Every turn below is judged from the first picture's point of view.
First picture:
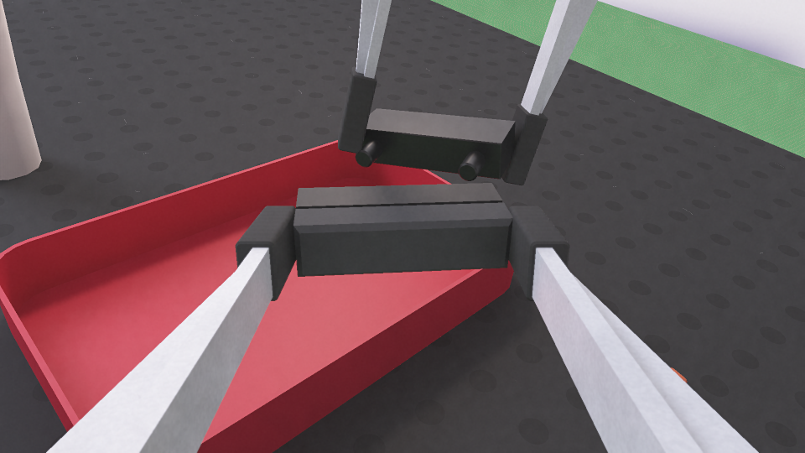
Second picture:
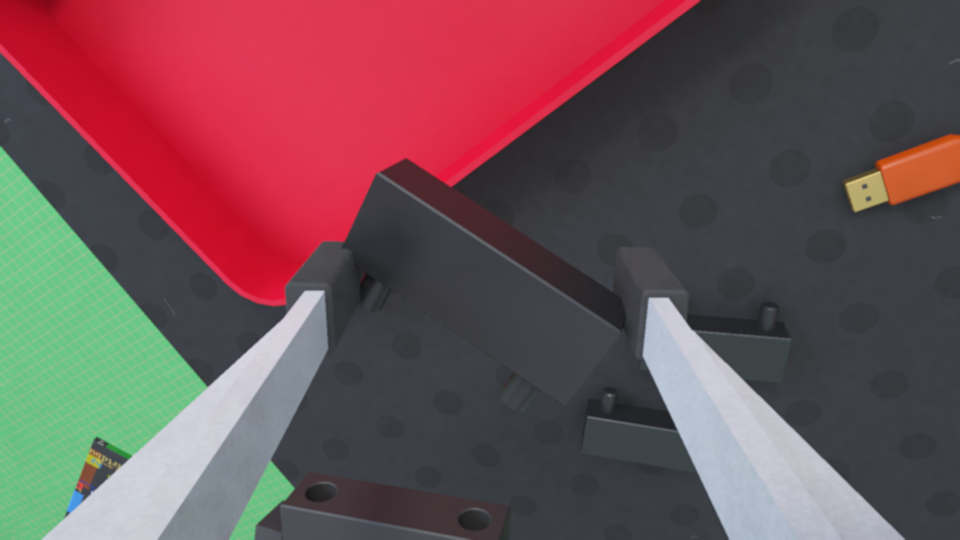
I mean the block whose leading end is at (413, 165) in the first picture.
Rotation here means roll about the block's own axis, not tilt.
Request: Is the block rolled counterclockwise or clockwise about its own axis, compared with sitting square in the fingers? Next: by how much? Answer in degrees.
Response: counterclockwise, 20°
